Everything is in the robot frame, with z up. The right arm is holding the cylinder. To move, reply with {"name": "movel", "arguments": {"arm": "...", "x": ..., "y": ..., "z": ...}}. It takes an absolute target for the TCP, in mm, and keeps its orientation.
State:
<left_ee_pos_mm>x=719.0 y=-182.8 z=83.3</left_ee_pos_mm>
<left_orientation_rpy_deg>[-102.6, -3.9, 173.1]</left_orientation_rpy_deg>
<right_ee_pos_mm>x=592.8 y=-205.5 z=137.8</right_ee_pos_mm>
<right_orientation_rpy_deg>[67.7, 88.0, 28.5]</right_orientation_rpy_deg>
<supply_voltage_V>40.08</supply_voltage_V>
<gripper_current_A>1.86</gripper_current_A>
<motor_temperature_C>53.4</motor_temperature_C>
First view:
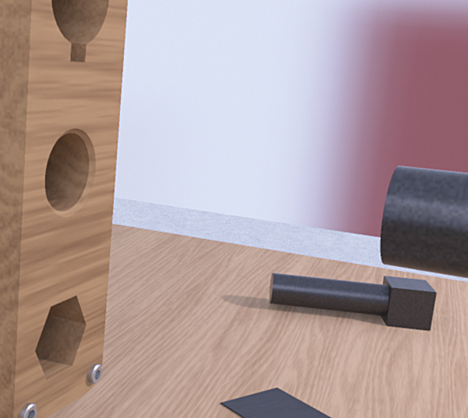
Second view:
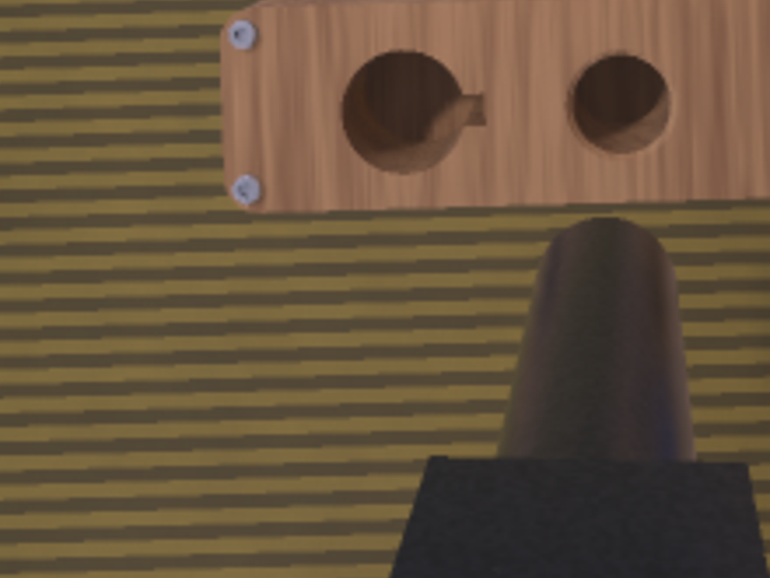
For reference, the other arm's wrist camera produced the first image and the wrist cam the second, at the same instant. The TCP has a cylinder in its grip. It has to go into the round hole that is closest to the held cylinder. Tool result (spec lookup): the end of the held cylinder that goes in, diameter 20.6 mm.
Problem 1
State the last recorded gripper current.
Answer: 1.86 A
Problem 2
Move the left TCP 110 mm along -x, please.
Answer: {"name": "movel", "arguments": {"arm": "left", "x": 609.0, "y": -182.8, "z": 83.3}}
